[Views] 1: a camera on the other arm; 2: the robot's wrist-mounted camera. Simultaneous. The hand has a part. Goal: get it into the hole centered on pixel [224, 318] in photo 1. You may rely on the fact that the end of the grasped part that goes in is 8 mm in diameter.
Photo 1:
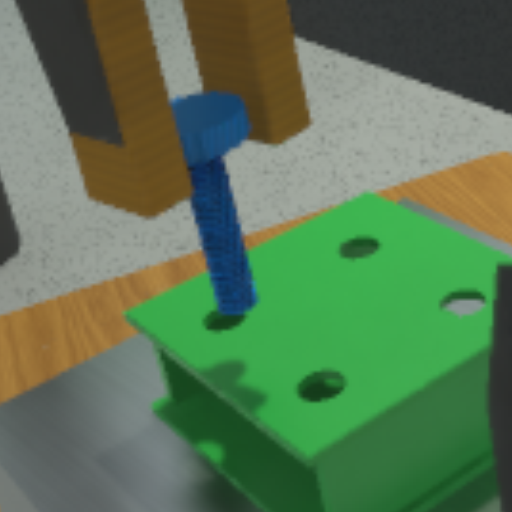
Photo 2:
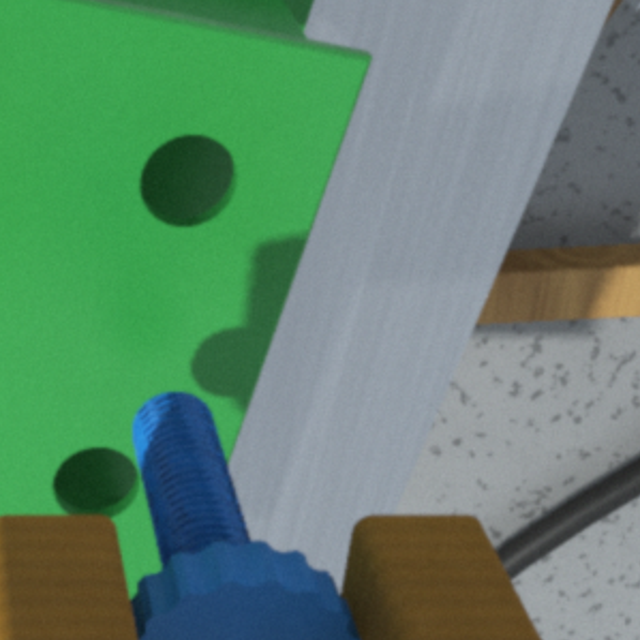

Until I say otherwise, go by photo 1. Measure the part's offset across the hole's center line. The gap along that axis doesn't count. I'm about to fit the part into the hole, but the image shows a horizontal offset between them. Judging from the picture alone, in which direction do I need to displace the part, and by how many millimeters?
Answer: Left, 3 mm.
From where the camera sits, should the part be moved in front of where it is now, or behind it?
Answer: behind
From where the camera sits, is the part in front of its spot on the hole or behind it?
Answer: in front
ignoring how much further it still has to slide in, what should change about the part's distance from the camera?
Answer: make it farther
